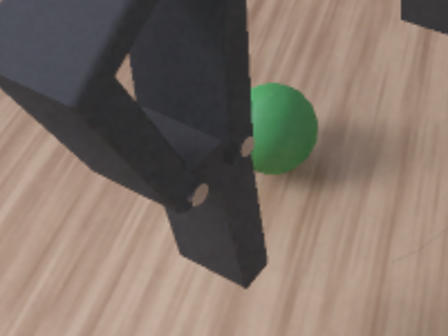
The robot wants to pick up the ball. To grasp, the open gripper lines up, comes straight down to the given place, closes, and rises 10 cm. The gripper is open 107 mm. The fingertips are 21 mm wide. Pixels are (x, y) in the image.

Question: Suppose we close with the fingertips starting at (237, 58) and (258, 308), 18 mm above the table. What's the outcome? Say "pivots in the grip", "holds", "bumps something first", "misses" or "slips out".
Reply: holds
